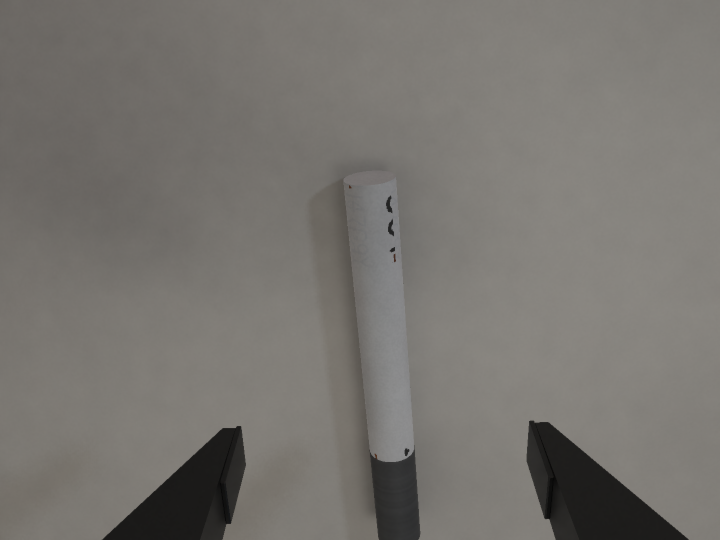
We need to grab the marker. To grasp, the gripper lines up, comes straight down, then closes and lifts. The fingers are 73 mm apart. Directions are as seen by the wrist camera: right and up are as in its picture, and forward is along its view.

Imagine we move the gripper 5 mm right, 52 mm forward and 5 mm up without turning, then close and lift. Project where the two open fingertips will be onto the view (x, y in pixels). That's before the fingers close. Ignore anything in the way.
(285, 392) and (505, 388)

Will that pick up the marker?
No.

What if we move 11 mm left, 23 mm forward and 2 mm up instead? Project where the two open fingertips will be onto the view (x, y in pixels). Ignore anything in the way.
(217, 419) and (468, 415)

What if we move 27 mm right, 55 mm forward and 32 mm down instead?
(351, 498) and (569, 495)

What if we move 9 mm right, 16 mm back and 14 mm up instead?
(270, 402) and (581, 396)

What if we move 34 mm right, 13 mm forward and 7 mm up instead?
(373, 407) and (639, 402)

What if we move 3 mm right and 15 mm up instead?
(256, 387) and (540, 381)

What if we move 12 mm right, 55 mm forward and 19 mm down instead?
(306, 462) and (524, 458)

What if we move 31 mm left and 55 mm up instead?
(124, 234) and (406, 227)
